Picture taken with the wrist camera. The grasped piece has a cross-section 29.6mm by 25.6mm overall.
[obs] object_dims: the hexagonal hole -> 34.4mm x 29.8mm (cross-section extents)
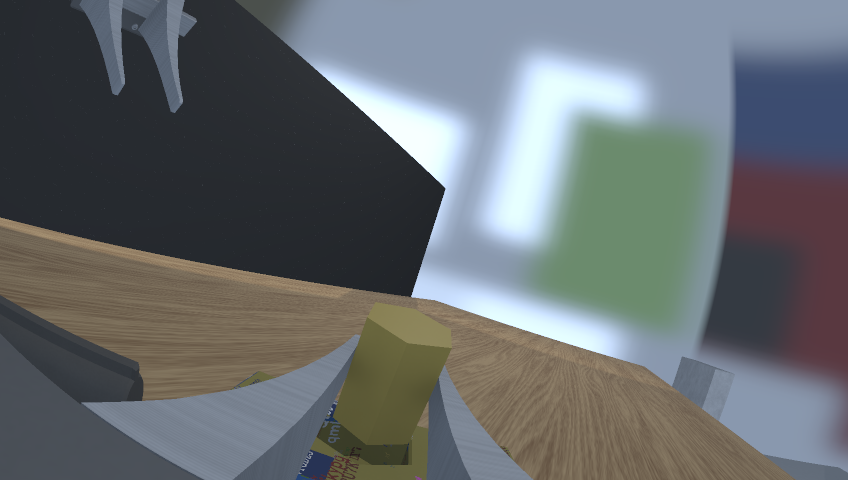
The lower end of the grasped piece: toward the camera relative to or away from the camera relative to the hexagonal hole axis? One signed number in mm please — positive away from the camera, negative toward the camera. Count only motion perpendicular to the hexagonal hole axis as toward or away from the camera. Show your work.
Bottom at (373, 418), hexagonal hole at (364, 438)
Gap along the axis ≈ 4.4 mm
Pushed straight in, it lands at (370, 429)
Its miss has a component of 9.6 px away from the camera
Scale that way ≈ 1.25 px/mm
Offset = 9.6 / 1.25 = 7.7 mm
So: 7.7

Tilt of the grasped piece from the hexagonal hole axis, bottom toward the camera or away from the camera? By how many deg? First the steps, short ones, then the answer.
If it were straight, the grasped piece would be seen about 67° from end-on
It's seen about 55° from end-on
Its back end leans 67 - 55 = 12° toward the camera, so its bottom points away from the camera
So: Away, 12°

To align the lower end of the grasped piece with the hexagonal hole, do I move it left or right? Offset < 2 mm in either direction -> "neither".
neither

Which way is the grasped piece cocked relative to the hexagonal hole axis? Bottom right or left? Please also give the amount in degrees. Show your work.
Bottom at (373, 418)
30 mm back along its center line: (403, 344)
If it were straight, that would be at (400, 337)
The difference has a component of 5.0 px right
At about 3.19 px/mm, that's 5.0 / 3.19 = 1.6 mm
Its back end leans asin(1.6 / 30) = 3° that way, so its bottom points left
So: Left, 3°

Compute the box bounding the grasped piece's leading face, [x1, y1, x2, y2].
[334, 395, 411, 444]

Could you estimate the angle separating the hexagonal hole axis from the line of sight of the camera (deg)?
64°
